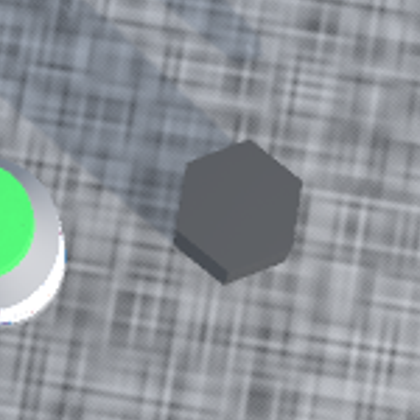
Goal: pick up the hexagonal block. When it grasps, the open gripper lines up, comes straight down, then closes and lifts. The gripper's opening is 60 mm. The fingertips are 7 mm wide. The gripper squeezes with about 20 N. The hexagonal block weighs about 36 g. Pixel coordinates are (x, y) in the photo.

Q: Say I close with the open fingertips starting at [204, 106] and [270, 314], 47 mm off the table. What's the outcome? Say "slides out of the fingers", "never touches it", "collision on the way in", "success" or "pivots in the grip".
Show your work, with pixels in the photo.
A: Way in: clear.
Between the pads: nothing. They close 3 mm short of it.
Answer: never touches it
